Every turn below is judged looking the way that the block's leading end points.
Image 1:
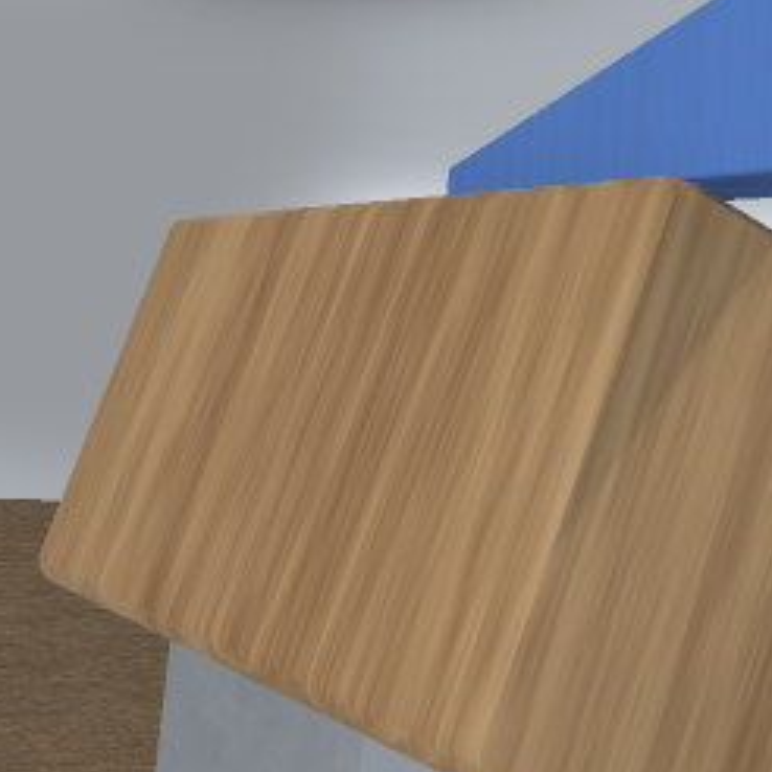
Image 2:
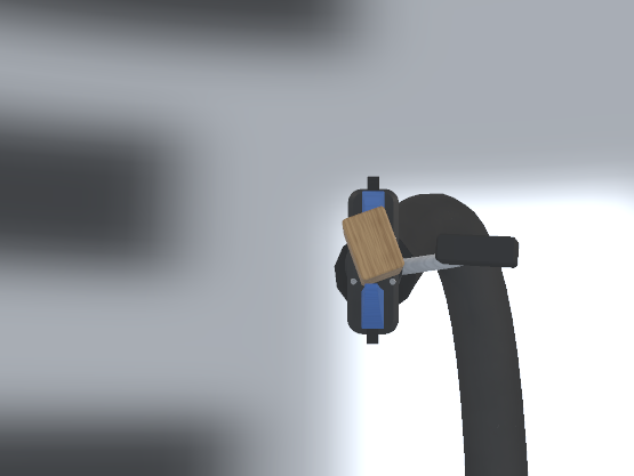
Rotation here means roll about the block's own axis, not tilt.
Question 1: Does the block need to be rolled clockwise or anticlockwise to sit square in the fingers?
anticlockwise
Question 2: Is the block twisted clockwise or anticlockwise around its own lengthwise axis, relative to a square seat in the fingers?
clockwise
